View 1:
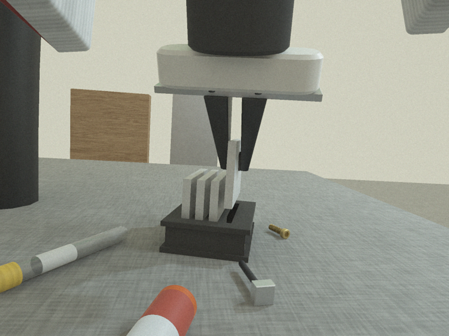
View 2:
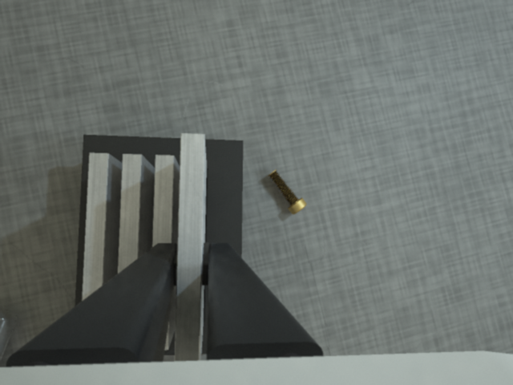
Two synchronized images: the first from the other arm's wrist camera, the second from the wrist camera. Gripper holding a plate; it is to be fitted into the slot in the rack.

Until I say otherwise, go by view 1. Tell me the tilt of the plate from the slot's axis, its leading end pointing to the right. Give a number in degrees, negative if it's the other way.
0

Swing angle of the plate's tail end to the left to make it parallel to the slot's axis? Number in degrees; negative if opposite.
0

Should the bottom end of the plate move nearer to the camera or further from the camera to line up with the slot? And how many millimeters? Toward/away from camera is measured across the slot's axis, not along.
nearer, 0.4 mm
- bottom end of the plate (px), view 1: [232, 199]
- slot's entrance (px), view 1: [231, 211]
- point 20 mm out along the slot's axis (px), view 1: [233, 189]
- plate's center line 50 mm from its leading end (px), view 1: [236, 143]
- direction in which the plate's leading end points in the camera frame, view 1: [-0.07, 0.99, 0.12]
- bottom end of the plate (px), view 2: [196, 246]
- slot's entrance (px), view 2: [197, 245]
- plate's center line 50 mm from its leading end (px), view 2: [190, 256]
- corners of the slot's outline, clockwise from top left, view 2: [190, 167], [207, 168], [204, 325], [186, 326]
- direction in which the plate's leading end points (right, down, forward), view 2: [-0.12, 0.09, 0.99]
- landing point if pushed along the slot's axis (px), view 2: [197, 244]
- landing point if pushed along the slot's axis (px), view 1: [231, 211]

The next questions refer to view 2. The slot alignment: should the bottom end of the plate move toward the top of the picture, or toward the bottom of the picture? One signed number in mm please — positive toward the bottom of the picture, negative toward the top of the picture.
0.4
